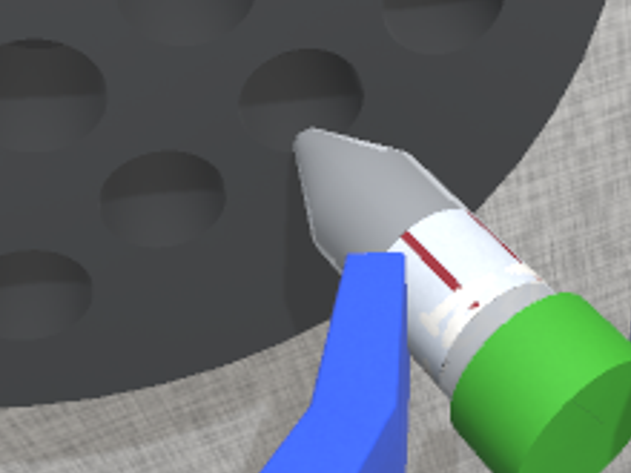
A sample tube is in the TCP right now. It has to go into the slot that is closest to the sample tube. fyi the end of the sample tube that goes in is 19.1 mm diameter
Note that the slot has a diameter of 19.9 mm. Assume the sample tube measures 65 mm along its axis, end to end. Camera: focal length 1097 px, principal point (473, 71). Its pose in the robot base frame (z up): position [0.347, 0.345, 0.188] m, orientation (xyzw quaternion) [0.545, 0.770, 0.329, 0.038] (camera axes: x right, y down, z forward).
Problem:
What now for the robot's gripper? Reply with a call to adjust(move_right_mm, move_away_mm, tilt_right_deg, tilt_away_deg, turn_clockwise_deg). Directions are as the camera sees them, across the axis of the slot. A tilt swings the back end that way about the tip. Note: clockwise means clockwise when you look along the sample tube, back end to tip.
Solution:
adjust(1.0, -4.1, -19, -6, 0)
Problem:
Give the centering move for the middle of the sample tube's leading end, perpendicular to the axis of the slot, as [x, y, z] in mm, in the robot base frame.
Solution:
[-3.9, -1.4, 0.0]
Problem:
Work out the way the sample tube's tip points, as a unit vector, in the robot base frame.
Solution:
[0.10, -0.33, -0.94]
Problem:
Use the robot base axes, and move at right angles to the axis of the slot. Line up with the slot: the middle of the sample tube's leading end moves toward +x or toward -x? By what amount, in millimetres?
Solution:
3.9 mm -x
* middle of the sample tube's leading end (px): (307, 141)
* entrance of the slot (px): (302, 101)
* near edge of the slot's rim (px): (286, 51)
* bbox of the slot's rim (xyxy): [238, 48, 363, 151]
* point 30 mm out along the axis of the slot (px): (341, 227)
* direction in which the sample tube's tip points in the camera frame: [-0.61, -0.50, 0.62]
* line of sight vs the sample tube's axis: 48 degrees
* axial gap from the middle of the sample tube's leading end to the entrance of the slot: 4.7 mm
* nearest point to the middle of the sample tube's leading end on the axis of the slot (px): (307, 119)
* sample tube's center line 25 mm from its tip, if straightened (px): (340, 249)
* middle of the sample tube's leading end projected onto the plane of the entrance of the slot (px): (301, 123)
